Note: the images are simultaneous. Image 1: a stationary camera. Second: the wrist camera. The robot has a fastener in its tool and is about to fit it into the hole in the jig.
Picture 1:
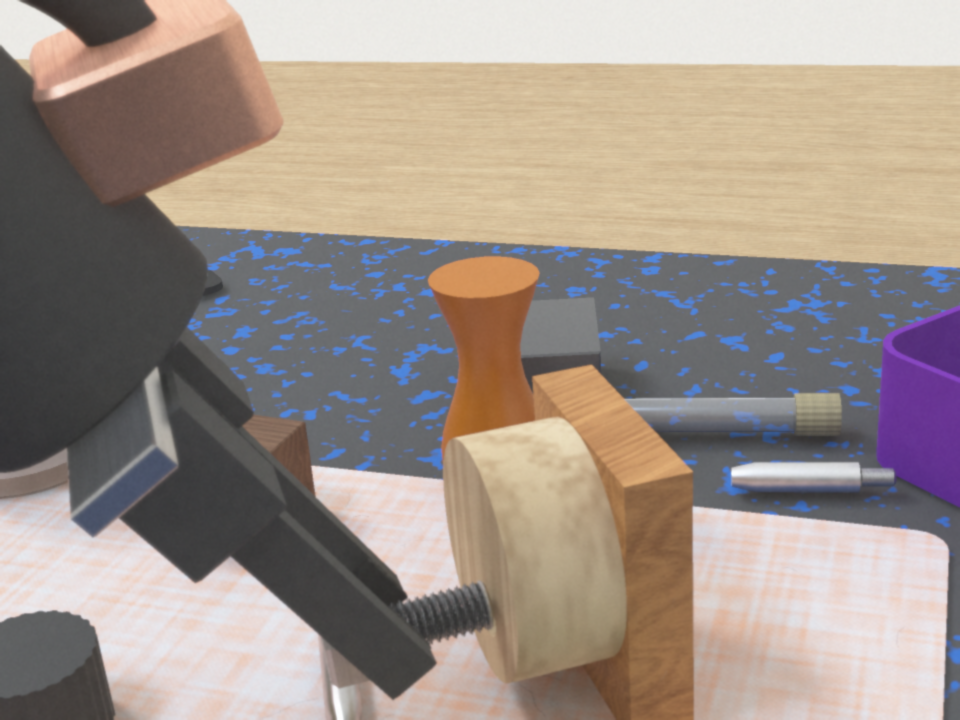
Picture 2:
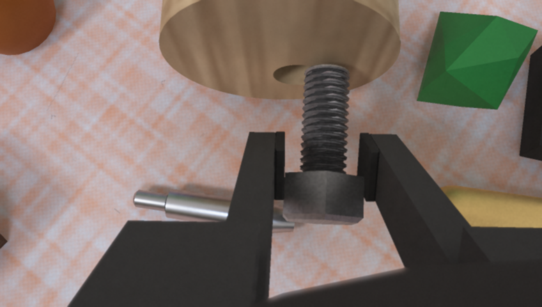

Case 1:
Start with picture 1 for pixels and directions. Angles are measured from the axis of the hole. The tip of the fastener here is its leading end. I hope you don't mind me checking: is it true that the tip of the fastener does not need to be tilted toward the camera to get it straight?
Yes
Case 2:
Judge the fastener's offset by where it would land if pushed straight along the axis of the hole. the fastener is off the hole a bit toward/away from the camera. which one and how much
toward, 10.0 mm
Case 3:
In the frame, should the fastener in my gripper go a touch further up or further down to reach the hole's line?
down
